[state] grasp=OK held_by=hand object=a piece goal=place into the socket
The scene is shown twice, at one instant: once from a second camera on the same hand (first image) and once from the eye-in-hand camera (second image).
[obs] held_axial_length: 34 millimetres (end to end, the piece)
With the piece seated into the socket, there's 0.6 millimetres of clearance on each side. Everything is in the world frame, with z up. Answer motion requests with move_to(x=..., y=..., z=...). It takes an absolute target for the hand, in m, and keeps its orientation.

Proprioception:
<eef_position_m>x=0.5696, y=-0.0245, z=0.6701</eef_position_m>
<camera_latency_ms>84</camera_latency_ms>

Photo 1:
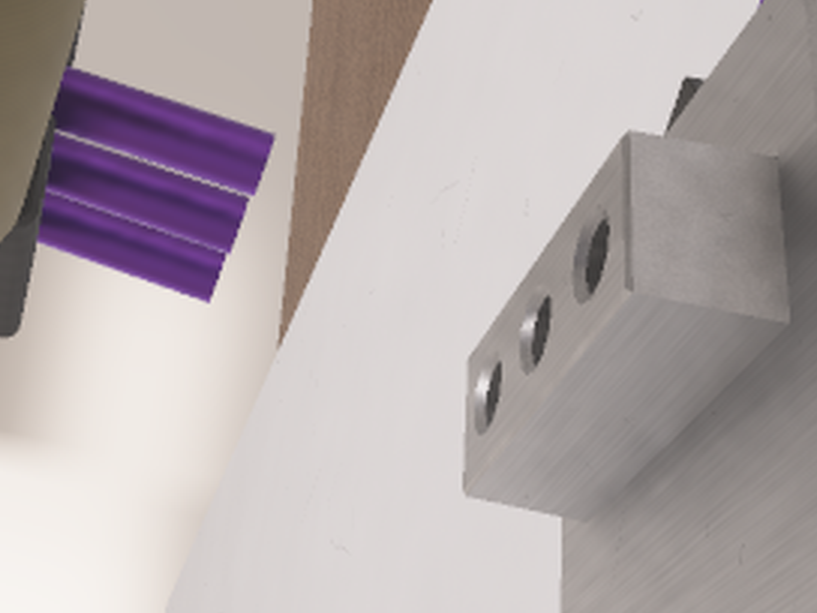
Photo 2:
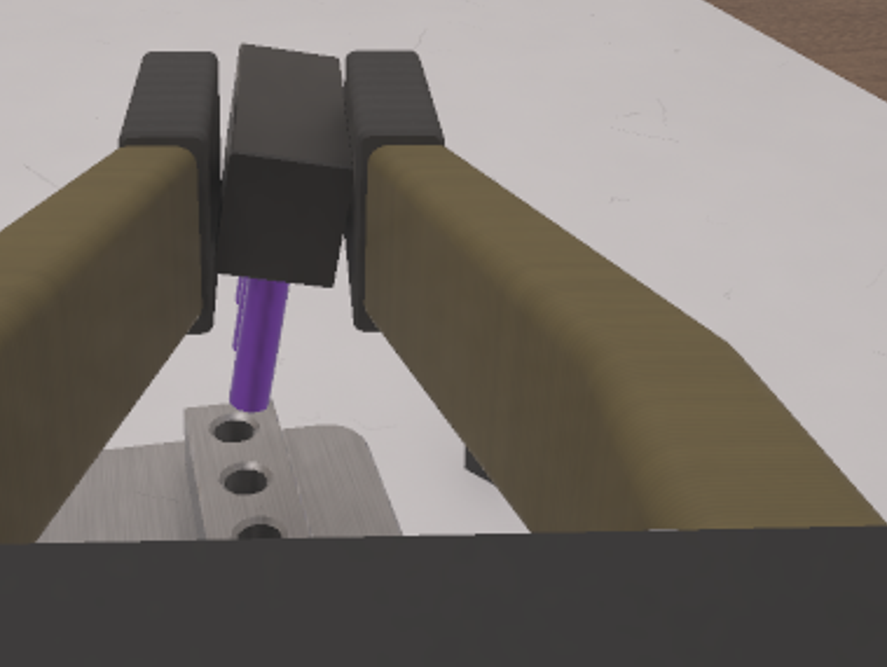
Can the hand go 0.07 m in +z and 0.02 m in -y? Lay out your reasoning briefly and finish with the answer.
Now at x=0.5696, y=-0.0245, z=0.6701
Move by x=0.0000, y=-0.0200, z=0.0700
x: 0.5696 + 0.0000 = 0.5696
y: -0.0245 - 0.0200 = -0.0445
z: 0.6701 + 0.0700 = 0.7401
Final answer: move_to(x=0.5696, y=-0.0445, z=0.7401)
